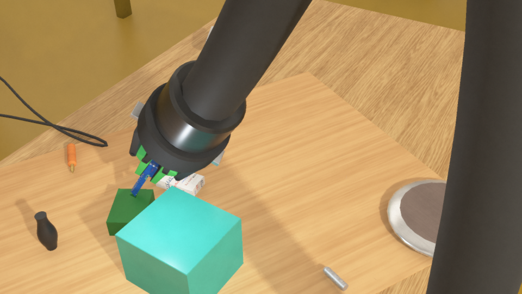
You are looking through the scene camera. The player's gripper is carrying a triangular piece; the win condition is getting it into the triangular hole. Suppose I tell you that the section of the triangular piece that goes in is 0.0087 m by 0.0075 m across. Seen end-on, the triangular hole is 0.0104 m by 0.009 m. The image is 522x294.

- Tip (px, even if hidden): (134, 193)
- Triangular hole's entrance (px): (134, 194)
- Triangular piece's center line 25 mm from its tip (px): (143, 179)
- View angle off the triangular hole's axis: 48 deg
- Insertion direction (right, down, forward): [0.01, 0.78, 0.62]
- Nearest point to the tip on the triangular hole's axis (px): (133, 192)
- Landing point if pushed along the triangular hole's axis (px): (134, 195)
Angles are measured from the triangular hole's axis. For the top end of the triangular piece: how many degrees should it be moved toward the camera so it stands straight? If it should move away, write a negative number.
-12°
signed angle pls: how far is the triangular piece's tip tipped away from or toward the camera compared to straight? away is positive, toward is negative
+12°
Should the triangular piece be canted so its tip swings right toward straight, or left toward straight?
Right
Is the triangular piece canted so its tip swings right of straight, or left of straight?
Left
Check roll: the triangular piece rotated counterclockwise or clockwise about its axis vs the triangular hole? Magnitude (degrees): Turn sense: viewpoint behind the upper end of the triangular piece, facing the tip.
Hard to tell from this view: somewhere between 35 deg clockwise and 12 deg counterclockwise. I'd look again from closer, or from another side.
